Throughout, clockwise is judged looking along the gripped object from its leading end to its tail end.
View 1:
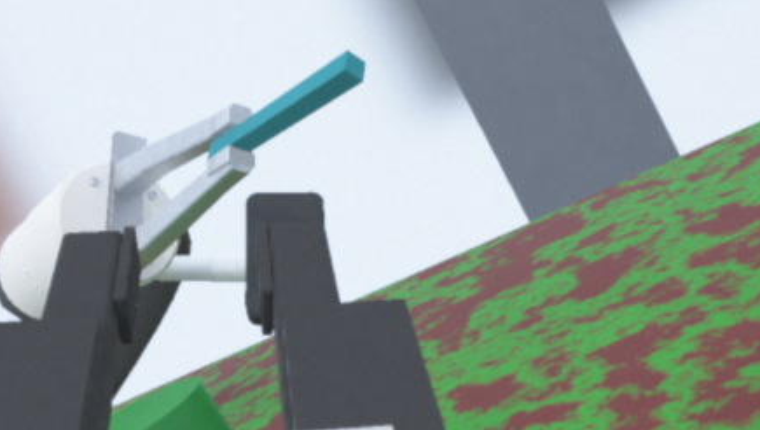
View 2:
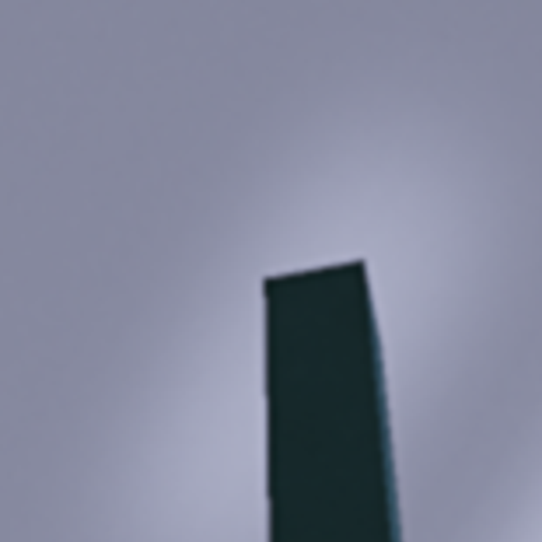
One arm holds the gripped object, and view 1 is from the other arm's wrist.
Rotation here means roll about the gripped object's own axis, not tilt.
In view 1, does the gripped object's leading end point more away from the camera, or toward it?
Toward
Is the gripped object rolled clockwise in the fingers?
Yes
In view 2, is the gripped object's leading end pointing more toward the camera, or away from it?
Away
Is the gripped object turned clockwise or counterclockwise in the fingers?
Clockwise
